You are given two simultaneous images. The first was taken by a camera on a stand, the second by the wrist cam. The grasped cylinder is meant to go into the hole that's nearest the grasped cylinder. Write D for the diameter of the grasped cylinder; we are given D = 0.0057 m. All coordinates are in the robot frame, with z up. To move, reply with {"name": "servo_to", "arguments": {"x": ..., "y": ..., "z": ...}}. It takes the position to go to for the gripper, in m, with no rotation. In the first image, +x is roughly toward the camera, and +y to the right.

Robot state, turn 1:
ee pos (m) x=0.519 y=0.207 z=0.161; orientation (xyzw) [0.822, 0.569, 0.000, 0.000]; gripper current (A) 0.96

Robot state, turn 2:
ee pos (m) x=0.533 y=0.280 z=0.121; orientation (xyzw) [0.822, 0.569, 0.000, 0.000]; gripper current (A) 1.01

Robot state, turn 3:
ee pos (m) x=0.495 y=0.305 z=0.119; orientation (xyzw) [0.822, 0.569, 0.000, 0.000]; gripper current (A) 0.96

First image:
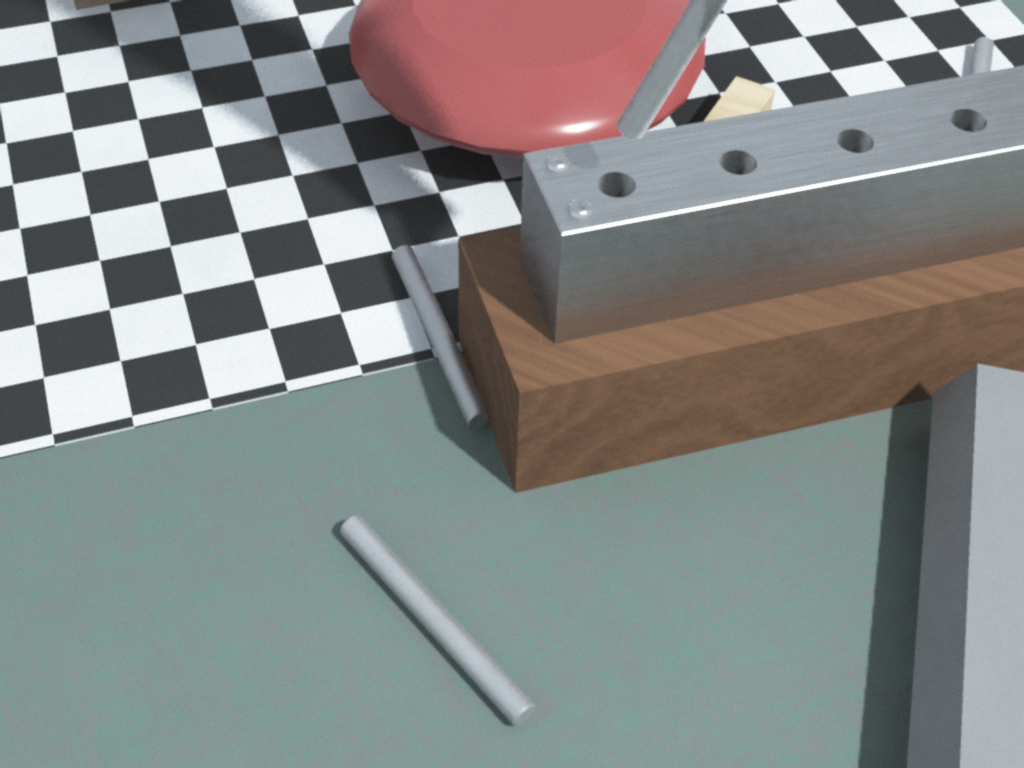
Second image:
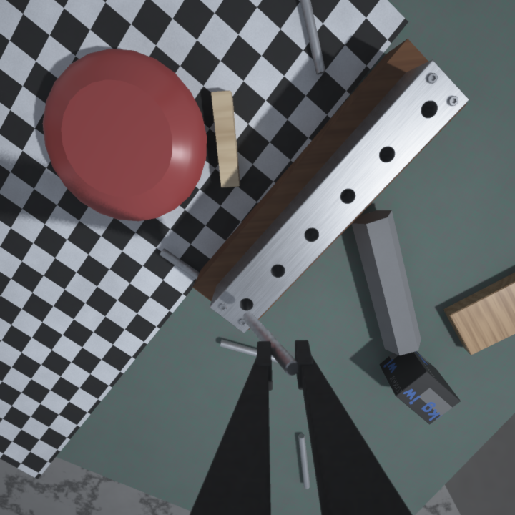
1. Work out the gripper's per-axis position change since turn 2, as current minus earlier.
x=-0.038 y=0.025 z=-0.002

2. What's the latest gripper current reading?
0.96 A

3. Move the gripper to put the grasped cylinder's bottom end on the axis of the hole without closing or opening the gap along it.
{"name": "servo_to", "arguments": {"x": 0.495, "y": 0.304, "z": 0.119}}

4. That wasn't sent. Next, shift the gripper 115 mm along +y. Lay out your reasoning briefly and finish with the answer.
Now at x=0.495 y=0.305 z=0.119
Move by x=0.000 y=0.115 z=0.000
x: 0.495 + 0.000 = 0.495
y: 0.305 + 0.115 = 0.420
z: 0.119 + 0.000 = 0.119
Answer: {"name": "servo_to", "arguments": {"x": 0.495, "y": 0.420, "z": 0.119}}
